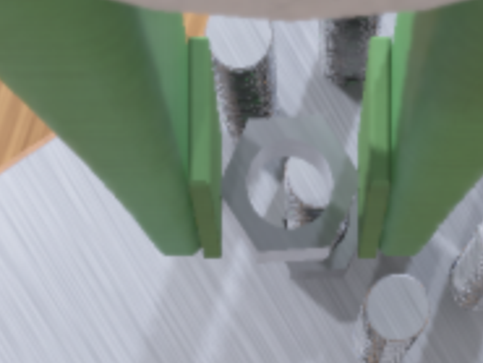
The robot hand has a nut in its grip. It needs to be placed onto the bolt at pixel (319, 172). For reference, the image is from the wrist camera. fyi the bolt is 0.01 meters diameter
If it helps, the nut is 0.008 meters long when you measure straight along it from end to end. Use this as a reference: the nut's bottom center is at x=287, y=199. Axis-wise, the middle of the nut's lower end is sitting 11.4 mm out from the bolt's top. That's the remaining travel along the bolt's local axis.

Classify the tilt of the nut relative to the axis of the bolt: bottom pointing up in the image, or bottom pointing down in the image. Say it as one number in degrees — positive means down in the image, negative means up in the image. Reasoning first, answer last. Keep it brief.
Bottom at x=287, y=199
10 mm back along its center line: x=290, y=180
If it were straight, that would be at x=287, y=180
The difference has a component of 0.6 px down in the image
At about 8.36 px/mm, that's 0.6 / 8.36 = 0.1 mm
Its top leans asin(0.1 / 10) = 1° that way, so its bottom points up in the image
Final answer: -1

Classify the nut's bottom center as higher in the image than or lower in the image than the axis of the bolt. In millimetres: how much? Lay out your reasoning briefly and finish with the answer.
Bottom at x=287, y=199, bolt at x=319, y=172
Gap along the axis ≈ 11.4 mm
Pushed straight on, it lands at x=288, y=218
Its miss has a component of 45.9 px down in the image
Scale that way ≈ 7.33 px/mm
Offset = 45.9 / 7.33 = 6.3 mm
Final answer: lower, 6.3 mm

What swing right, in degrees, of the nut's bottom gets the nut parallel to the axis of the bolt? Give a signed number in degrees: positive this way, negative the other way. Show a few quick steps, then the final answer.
Bottom at x=287, y=199
10 mm back along its center line: x=290, y=180
If it were straight, that would be at x=287, y=180
The difference has a component of 3.0 px right
At about 7.99 px/mm, that's 3.0 / 7.99 = 0.4 mm
Its top leans asin(0.4 / 10) = 2° that way, so its bottom points left
Final answer: +2

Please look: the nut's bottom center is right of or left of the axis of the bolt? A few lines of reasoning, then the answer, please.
Bottom at x=287, y=199, bolt at x=319, y=172
Gap along the axis ≈ 11.4 mm
Pushed straight on, it lands at x=288, y=218
Its miss has a component of 30.9 px left
Scale that way ≈ 7.02 px/mm
Offset = 30.9 / 7.02 = 4.4 mm
Final answer: left
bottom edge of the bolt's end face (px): x=319, y=208
